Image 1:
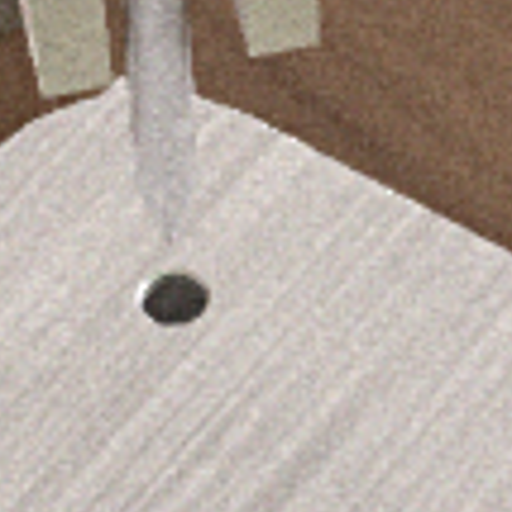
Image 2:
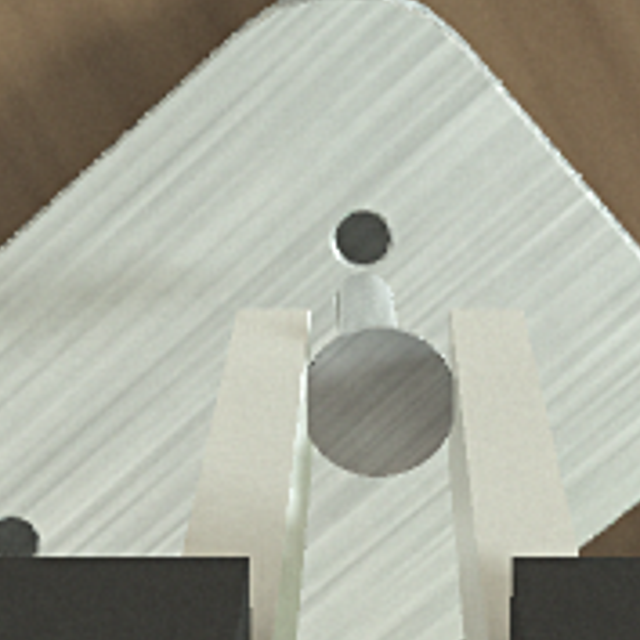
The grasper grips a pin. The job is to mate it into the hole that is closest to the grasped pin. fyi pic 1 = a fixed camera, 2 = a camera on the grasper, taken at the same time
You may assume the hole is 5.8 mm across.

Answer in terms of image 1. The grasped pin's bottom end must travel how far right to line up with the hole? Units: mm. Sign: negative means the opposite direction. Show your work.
Tip at (167, 240), hole at (173, 297)
Gap along the axis ≈ 10.2 mm
Pushed straight in, it lands at (176, 313)
Its miss has a component of 1.5 px right
Scale that way ≈ 11.44 px/mm
Offset = 1.5 / 11.44 = 0.1 mm
Final answer: -0.1
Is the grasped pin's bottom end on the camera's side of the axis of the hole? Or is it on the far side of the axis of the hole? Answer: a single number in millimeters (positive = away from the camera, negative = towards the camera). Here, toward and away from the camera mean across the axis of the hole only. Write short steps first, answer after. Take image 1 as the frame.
Image 1: tip at (167, 240), hole at (173, 297)
Image 2: tip at (360, 280), hole at (362, 239)
Let g be the gap along the axis, d the offset away from image 1's camera, and s the offset to the right in image 1
s ≈ 0.1 mm
In image 1 it looks 4.9 mm out along the axis: 0.62 g + 0.78 d = 4.9
In image 2 it looks 4.0 mm out along the axis: 0.21 g - 0.98 d + 0.05 s = 4.0
Solving: g = 10.3 mm, d = -1.9 mm
Final answer: -1.9
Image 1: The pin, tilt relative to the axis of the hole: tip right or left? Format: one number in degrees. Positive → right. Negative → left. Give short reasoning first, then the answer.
Tip at (167, 240)
20 mm back along its center line: (160, 88)
If it were straight, that would be at (149, 90)
The difference has a component of 11.1 px right
At about 12.1 px/mm, that's 11.1 / 12.1 = 0.9 mm
Its tail end leans asin(0.9 / 20) = 3° that way, so its tip points left
Final answer: -3
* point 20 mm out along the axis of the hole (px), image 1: (155, 151)
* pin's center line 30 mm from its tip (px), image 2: (373, 366)
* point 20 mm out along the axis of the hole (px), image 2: (360, 285)
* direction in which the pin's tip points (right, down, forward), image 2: [-0.05, -0.30, 0.95]
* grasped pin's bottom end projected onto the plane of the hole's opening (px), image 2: (361, 257)
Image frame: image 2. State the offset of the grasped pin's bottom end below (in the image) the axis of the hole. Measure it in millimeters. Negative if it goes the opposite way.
1.9
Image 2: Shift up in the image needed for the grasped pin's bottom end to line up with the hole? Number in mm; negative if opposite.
1.9
